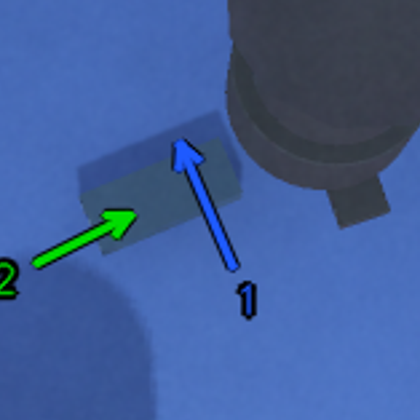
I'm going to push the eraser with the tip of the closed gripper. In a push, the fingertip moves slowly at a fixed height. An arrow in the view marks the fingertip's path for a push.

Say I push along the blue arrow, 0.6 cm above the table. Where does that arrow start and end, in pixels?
From [233, 266] to [180, 144]

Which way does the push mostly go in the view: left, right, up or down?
up

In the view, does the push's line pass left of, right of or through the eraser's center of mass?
Right of it

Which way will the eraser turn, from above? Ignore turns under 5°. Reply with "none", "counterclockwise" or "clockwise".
counterclockwise
